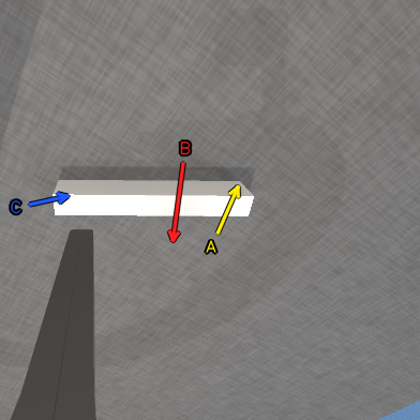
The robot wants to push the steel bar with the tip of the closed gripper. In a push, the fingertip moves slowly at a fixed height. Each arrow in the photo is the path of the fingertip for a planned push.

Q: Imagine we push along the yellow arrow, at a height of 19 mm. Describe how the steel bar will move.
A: It slides, and turns counterclockwise by about 15° (seen from above).
